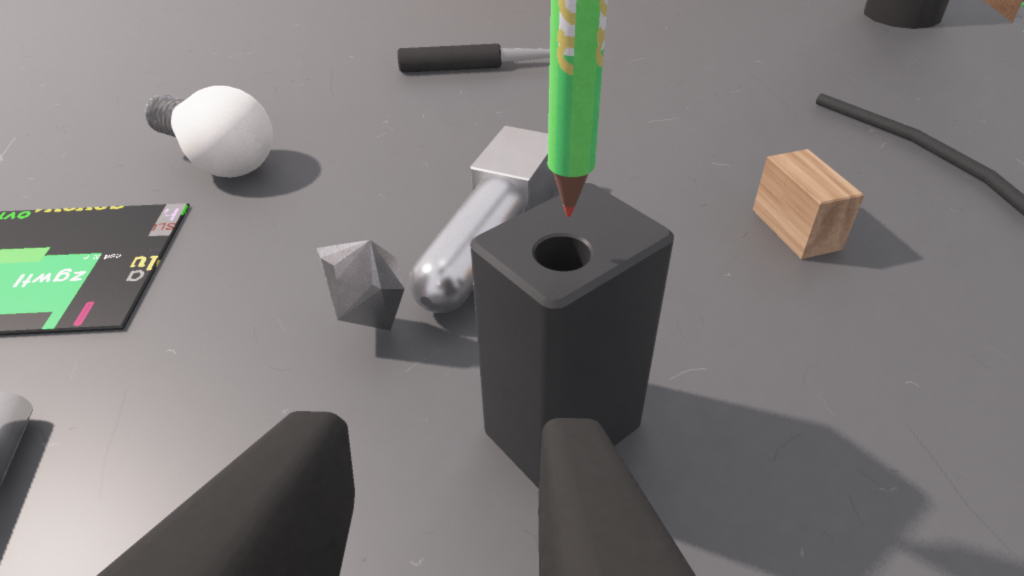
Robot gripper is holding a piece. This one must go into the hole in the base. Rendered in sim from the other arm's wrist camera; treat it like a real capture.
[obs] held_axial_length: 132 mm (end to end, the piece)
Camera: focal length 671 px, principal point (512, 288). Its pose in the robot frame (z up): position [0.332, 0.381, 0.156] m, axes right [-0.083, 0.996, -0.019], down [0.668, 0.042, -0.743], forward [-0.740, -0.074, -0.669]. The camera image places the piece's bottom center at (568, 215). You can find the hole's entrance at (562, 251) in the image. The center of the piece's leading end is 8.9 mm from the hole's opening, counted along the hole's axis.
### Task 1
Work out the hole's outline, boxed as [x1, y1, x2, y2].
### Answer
[534, 234, 590, 269]

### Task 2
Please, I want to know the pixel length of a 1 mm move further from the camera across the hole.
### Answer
3.0

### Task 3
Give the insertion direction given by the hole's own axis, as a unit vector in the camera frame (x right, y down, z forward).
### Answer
[0.02, 0.74, 0.67]

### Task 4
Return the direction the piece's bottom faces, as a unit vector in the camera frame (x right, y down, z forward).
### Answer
[0.02, 0.74, 0.67]

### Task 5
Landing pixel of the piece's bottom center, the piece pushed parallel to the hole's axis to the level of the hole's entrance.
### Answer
(567, 250)

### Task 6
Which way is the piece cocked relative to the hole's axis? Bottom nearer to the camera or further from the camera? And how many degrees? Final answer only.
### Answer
0°

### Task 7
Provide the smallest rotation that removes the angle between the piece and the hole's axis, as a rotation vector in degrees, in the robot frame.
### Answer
[0, 0, 0]

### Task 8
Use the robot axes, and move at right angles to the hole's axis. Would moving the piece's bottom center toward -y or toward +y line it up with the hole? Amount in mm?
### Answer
-y, 1 mm

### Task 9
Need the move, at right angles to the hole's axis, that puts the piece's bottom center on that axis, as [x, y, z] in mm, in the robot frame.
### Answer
[0.5, -1.0, 0.0]
